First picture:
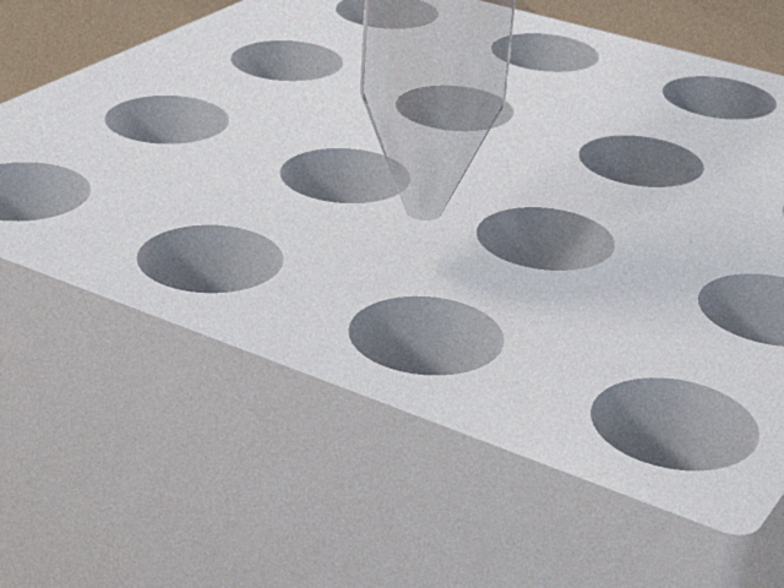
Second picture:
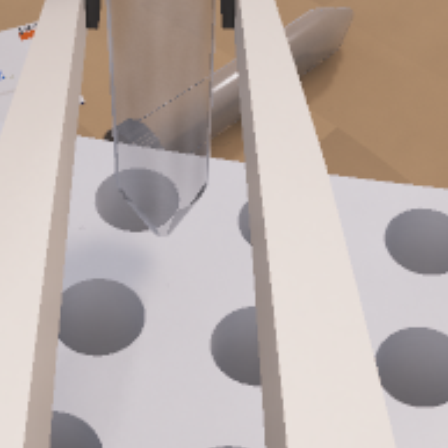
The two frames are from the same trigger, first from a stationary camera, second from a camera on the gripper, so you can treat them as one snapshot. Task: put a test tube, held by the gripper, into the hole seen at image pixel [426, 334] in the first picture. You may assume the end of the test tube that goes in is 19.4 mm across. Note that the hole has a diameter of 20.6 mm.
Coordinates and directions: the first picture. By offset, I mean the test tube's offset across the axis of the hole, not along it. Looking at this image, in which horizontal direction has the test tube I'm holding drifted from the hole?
To the left.

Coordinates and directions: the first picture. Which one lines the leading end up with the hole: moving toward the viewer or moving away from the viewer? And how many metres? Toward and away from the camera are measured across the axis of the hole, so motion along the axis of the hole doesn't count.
toward, 0.0175 m

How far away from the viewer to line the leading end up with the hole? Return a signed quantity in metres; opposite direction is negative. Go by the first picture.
-0.0175

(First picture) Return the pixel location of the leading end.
(423, 212)

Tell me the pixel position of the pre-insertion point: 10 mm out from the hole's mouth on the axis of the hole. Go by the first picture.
(431, 267)

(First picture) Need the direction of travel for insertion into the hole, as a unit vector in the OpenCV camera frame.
[-0.06, 0.87, 0.48]

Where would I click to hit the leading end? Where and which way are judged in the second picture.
(162, 228)

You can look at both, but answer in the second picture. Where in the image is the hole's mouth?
(136, 199)

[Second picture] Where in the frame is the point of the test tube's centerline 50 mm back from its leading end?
(161, 59)

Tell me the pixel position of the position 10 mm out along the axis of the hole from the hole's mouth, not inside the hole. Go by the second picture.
(135, 171)

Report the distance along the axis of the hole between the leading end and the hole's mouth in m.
0.0091 m

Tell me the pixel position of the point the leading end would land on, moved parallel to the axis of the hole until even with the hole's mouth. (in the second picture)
(162, 252)

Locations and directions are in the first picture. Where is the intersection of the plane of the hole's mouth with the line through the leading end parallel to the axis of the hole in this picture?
(419, 270)

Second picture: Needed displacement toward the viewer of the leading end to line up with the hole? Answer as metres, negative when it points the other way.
-0.0166
